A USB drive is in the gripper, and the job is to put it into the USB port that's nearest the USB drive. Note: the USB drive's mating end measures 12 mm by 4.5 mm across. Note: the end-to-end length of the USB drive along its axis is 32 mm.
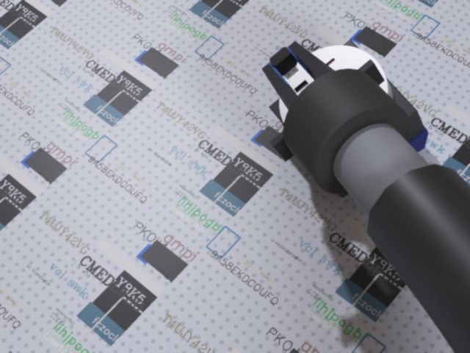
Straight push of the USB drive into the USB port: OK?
Yes. It's lined up and straight, so guide it straight in.

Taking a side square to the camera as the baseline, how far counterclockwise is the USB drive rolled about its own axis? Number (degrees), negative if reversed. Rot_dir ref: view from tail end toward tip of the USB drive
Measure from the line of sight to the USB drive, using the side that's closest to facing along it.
4.5

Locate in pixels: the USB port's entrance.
[301, 86]

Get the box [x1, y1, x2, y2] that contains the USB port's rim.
[293, 79, 308, 92]

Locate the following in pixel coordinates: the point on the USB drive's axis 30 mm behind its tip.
[280, 57]

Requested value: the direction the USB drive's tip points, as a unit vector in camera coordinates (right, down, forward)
[0.36, 0.30, 0.88]

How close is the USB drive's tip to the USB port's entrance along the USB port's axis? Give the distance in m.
0.0258 m

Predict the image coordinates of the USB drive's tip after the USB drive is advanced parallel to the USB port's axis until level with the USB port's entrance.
[301, 86]
